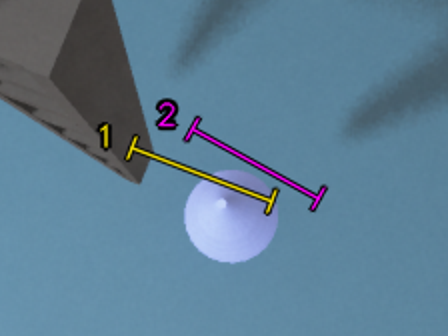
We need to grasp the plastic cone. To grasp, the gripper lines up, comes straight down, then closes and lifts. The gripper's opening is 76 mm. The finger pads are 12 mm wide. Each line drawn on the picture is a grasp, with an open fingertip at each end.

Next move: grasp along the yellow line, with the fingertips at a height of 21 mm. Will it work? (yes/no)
no
